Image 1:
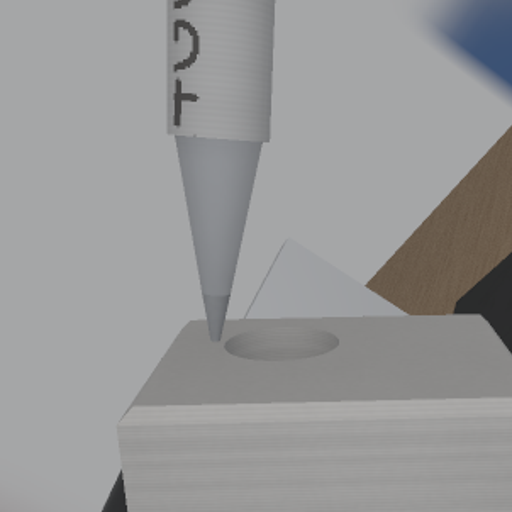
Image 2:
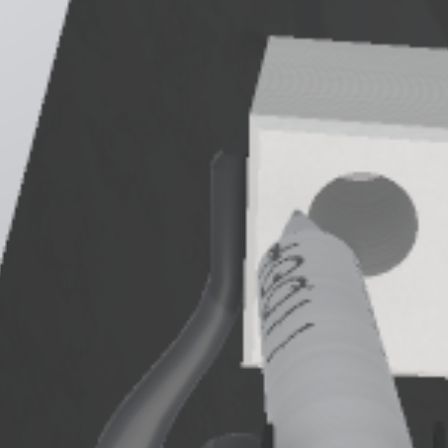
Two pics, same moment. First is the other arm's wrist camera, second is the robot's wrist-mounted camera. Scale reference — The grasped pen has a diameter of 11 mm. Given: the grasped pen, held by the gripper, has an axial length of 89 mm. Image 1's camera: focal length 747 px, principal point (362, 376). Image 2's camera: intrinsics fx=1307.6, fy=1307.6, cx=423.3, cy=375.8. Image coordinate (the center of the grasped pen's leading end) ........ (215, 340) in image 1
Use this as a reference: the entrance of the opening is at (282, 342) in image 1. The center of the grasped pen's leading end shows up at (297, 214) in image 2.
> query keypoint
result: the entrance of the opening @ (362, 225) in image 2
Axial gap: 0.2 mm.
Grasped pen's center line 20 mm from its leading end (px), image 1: (218, 164)
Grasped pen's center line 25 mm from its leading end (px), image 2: (310, 288)
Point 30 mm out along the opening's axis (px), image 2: (365, 328)
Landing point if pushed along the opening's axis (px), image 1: (215, 341)
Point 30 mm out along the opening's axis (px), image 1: (268, 65)
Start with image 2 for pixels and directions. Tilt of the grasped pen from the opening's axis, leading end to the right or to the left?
Left
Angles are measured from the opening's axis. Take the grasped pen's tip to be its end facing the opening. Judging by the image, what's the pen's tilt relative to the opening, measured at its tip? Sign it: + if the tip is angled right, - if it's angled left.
-5°
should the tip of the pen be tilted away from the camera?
no
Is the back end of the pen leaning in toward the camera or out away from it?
toward
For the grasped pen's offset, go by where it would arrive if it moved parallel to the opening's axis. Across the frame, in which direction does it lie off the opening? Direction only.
left
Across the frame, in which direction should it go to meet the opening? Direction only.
right
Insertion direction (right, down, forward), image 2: [-0.05, -0.45, 0.89]
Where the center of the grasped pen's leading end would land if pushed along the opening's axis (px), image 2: (297, 213)
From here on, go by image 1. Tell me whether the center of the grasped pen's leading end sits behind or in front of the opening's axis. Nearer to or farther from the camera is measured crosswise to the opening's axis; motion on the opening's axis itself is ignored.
Behind
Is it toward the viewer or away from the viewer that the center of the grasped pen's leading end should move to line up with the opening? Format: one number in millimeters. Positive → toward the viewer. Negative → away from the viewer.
1.9
